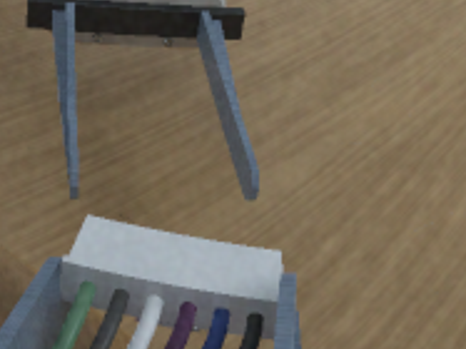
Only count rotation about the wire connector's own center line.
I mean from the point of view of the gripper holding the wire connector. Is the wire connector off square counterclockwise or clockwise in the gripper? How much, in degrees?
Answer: 11.2° clockwise
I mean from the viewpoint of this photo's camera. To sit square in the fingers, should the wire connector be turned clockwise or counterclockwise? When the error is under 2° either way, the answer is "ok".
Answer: counterclockwise
